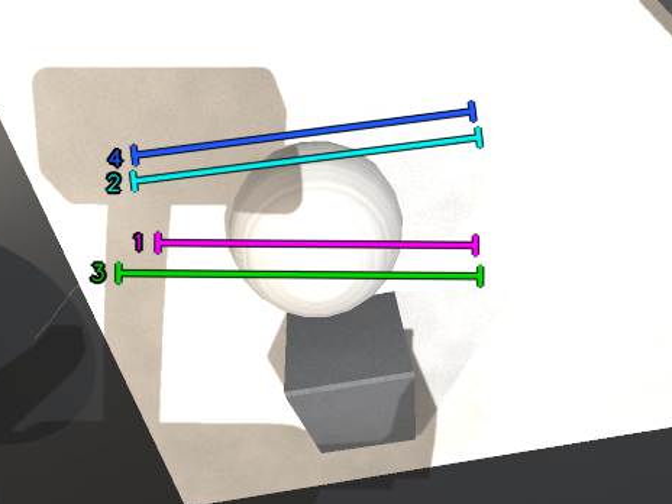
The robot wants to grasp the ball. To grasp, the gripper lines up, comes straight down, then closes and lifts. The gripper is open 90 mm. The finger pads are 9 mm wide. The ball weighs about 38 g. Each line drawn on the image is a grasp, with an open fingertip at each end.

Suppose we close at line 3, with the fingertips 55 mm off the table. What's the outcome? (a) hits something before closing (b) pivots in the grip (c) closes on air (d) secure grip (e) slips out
c
